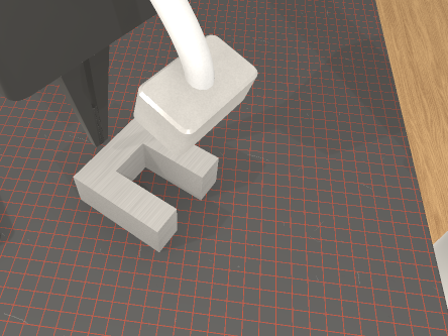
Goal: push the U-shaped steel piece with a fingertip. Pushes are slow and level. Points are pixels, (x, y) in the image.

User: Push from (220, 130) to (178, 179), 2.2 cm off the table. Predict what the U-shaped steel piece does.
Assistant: It slides, and turns clockwise by about 25° (seen from above).
